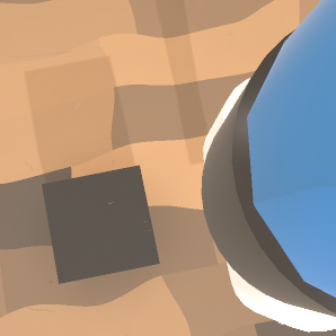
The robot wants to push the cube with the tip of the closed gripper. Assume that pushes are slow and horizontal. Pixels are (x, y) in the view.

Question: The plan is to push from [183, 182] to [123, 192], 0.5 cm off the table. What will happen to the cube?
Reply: It slides, and turns counterclockwise by about 15° (seen from above).
